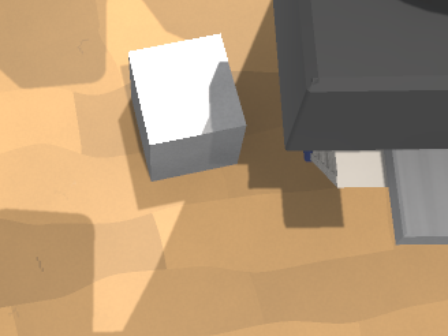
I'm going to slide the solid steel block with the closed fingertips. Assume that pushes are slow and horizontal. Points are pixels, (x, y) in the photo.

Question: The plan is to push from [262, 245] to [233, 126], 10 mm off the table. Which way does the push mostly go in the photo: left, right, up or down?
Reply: up

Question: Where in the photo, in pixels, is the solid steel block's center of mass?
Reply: [184, 109]

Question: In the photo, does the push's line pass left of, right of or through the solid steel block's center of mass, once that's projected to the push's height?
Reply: Right of it

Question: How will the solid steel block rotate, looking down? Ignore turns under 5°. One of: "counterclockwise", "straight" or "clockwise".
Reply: counterclockwise
